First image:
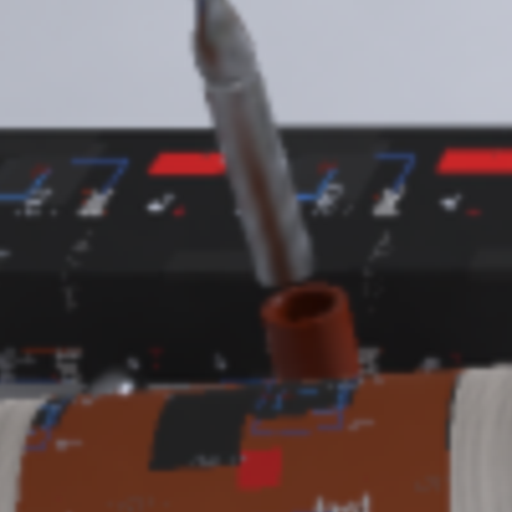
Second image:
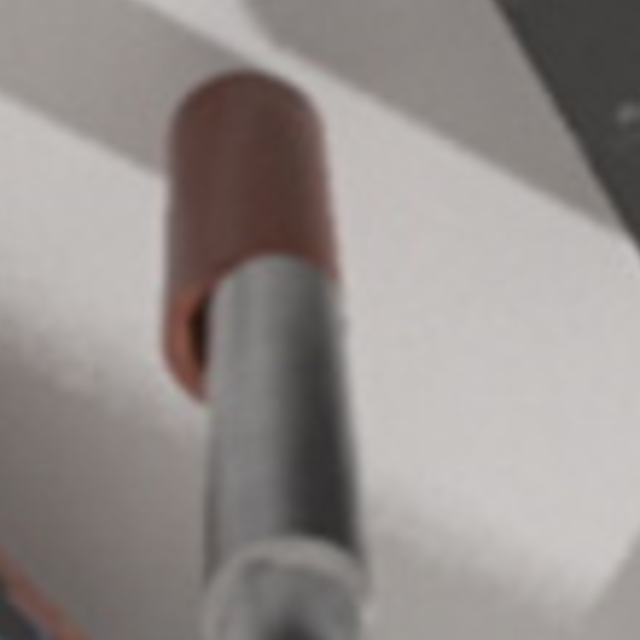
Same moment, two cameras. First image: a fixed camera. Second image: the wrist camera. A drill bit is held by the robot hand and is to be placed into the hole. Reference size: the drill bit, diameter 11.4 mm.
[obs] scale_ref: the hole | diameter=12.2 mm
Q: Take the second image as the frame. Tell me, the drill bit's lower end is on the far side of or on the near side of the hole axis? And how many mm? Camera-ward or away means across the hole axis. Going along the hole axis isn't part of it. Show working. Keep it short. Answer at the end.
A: The second image: leading end at [277, 313], hole at [254, 339]
The first image: leading end at [288, 276], hole at [304, 304]
Let g be the gap along the axis, d the offset away from the second image's camera, and s the offset to the right in the second image
s ≈ 2.0 mm
In the second image it looks -2.1 mm out along the axis: 0.54 g + 0.84 d - 0.01 s = -2.1
In the first image it looks 6.0 mm out along the axis: 0.89 g - 0.35 d + 0.31 s = 6.0
Solving: g = 4.0 mm, d = -5.1 mm
So: near side, 5.1 mm

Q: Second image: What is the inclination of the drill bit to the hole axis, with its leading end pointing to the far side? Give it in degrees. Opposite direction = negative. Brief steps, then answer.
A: Leading end at [277, 313]
30 mm back along its center line: [285, 508]
If it were straight, that would be at [290, 541]
The difference has a component of 32.1 px to the near side
At about 11.58 px/mm, that's 32.1 / 11.58 = 2.8 mm
Its rear end leans asin(2.8 / 30) = 5° that way, so its leading end points to the far side
So: 5
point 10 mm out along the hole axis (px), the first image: [295, 260]
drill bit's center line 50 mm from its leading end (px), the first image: [221, 45]
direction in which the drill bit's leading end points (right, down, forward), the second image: [0.00, -0.31, 0.95]
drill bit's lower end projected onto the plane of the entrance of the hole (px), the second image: [275, 287]
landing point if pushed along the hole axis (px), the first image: [292, 294]

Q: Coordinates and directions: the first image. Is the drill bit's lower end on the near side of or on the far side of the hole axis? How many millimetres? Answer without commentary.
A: far side, 5.2 mm

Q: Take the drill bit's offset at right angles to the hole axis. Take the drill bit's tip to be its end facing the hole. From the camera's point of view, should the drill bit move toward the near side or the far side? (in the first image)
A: Toward the near side.
